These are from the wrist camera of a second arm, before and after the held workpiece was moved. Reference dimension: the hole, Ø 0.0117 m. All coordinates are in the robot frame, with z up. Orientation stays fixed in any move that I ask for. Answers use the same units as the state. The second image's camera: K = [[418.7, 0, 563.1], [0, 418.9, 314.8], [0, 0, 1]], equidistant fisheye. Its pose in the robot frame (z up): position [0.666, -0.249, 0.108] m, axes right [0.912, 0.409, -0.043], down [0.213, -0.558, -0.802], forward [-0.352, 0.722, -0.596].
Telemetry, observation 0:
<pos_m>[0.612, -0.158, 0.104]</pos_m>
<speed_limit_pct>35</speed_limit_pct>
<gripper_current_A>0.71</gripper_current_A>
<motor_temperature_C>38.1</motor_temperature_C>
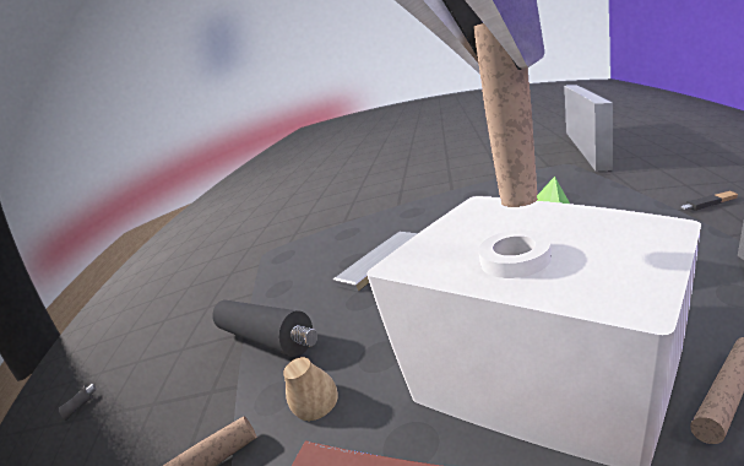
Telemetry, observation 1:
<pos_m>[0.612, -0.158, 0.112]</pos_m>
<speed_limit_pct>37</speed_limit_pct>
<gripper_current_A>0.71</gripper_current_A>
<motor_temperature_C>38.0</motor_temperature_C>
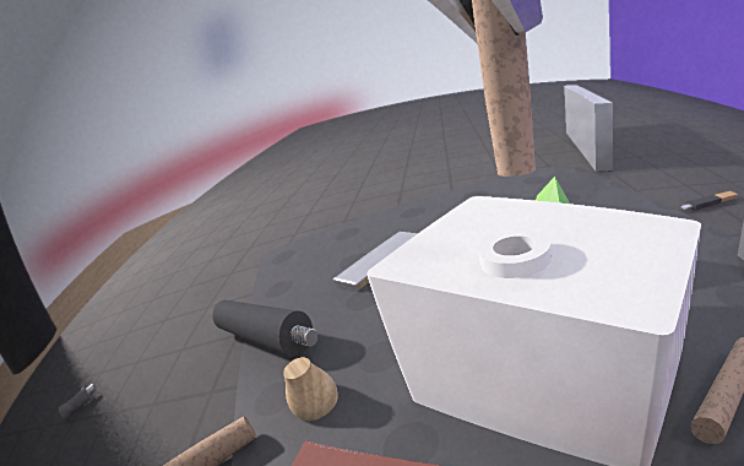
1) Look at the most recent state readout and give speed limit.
37%

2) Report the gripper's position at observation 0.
[0.612, -0.158, 0.104]

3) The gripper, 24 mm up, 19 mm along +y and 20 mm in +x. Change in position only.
[0.020, 0.019, 0.024]
